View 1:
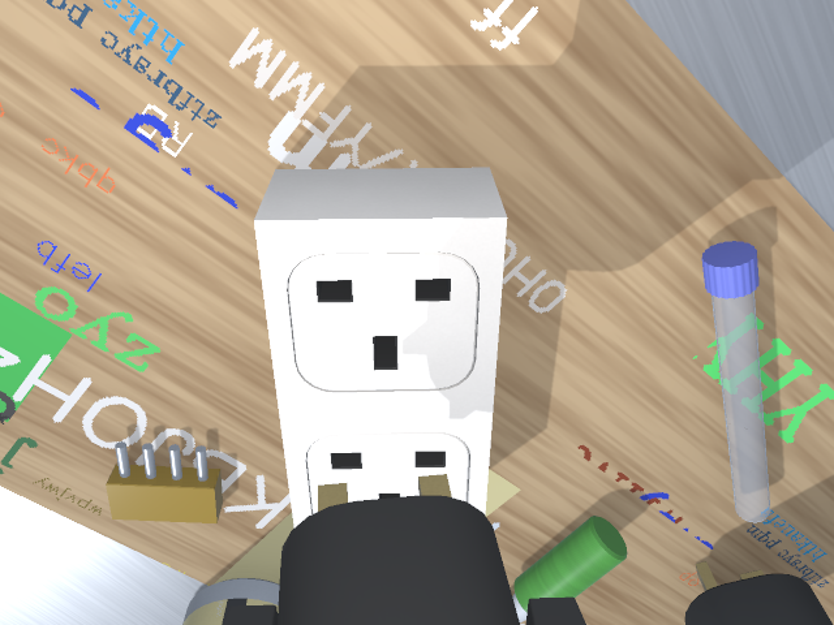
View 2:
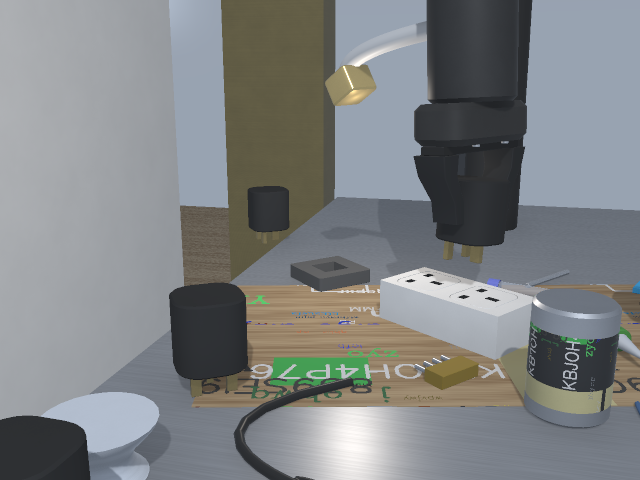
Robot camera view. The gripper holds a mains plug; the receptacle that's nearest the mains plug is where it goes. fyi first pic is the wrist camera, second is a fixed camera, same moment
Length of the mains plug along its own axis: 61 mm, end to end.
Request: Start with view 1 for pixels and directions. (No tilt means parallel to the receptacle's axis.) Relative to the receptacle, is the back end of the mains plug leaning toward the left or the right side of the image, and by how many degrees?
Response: Toward the right side, 5 degrees
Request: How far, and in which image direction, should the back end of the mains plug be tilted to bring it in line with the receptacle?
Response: 5° to the left
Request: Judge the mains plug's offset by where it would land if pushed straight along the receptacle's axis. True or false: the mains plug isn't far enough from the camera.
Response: True
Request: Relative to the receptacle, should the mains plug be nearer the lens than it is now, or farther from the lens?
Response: Farther
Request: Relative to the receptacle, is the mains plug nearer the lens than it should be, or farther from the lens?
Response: Nearer
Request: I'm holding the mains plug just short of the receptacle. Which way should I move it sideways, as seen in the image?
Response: Right.
